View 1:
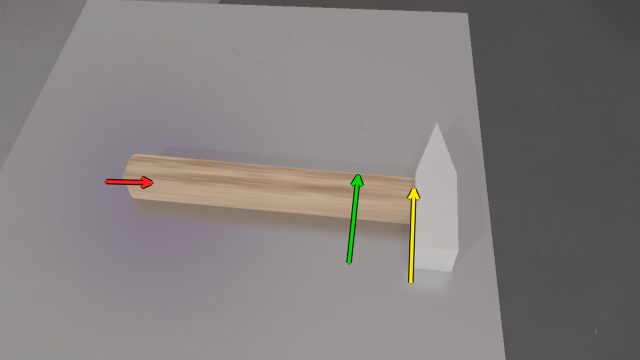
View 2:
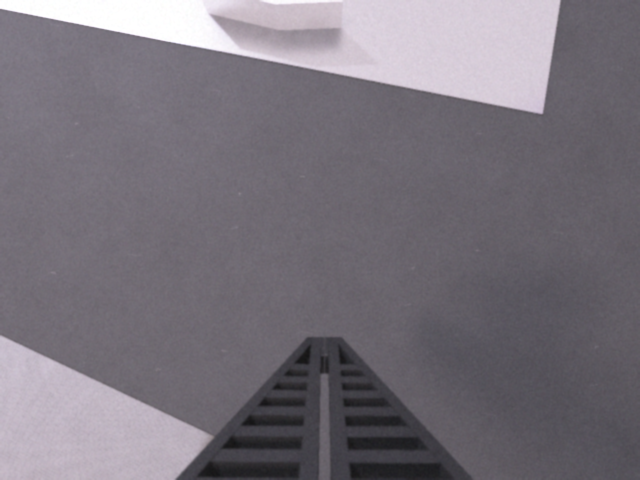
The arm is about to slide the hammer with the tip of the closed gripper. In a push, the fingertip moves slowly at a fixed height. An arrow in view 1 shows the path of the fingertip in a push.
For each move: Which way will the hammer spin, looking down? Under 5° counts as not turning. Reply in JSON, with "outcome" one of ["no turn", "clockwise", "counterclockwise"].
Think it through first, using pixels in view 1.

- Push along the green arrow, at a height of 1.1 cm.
Center of mass: (414, 202)
Path: (349, 262) to (358, 176)
Looking along the push, its line passes 4.5 cm left of the center of mass.
Pushing on the left turns it clockwise.
Answer: {"outcome": "clockwise"}
